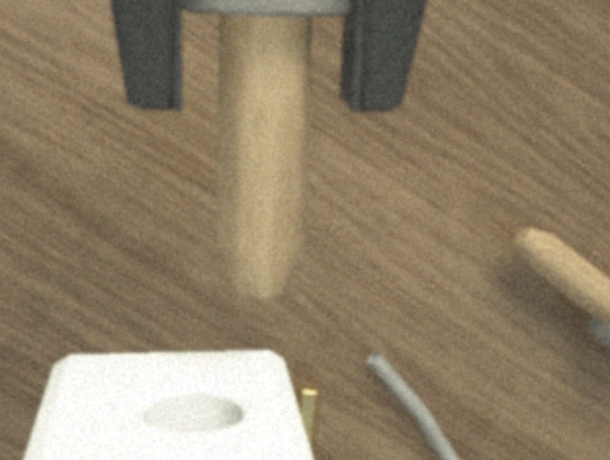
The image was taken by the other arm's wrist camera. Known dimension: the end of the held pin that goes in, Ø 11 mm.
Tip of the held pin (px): [260, 289]
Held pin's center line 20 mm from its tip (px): [263, 130]
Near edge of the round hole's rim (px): [191, 429]
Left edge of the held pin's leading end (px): [236, 289]
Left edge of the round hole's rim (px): [141, 405]
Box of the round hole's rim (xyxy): [141, 383, 244, 429]
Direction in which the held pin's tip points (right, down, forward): [-0.02, 0.99, 0.15]
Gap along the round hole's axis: 11.1 mm
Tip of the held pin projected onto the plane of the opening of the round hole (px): [259, 374]
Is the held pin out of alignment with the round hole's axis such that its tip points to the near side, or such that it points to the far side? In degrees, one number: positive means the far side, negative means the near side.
0
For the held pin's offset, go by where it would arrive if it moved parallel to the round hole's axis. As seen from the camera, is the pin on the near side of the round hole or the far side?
far
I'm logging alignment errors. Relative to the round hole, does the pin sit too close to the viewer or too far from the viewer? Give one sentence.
It sits too far from the viewer.
